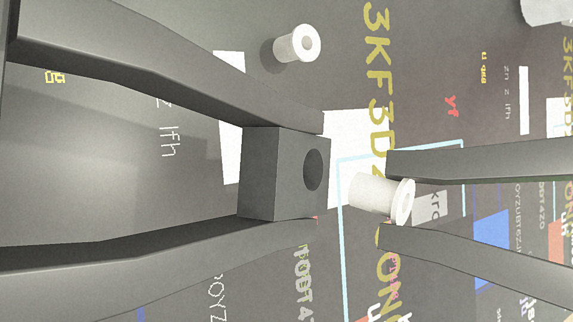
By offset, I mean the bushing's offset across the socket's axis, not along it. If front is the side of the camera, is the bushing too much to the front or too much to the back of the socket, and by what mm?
Too much to the back, 10 mm.

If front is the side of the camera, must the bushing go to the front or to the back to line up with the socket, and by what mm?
To the front, 10 mm.

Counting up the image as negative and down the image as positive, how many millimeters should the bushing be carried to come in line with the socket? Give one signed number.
-6 mm

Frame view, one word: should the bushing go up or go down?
up

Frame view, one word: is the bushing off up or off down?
down

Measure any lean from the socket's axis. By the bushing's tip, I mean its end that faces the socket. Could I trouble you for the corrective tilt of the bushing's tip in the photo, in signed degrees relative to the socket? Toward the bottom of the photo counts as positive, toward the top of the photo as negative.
+11°
